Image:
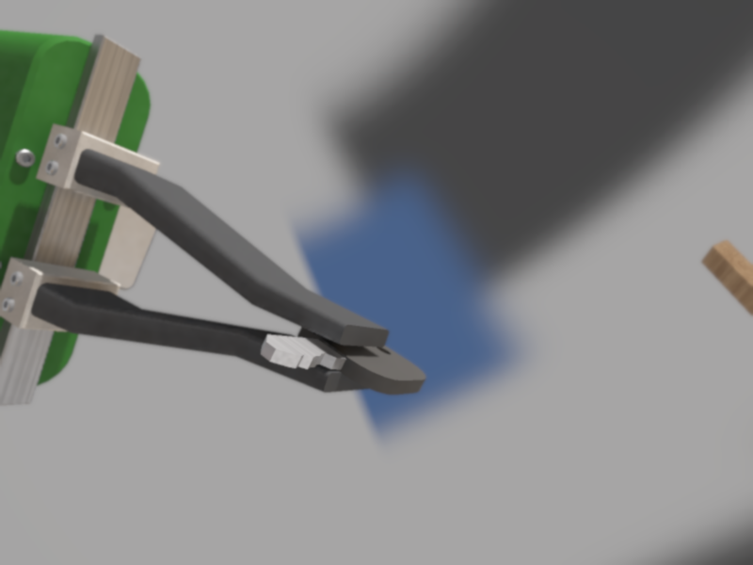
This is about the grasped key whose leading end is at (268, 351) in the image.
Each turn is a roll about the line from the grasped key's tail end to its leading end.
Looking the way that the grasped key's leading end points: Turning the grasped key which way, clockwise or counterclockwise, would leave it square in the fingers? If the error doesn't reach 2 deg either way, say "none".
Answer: Clockwise
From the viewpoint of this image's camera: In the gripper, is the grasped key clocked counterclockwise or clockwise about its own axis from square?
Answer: Clockwise
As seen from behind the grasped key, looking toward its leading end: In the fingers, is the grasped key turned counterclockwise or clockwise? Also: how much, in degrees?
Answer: Counterclockwise, 9.0 deg
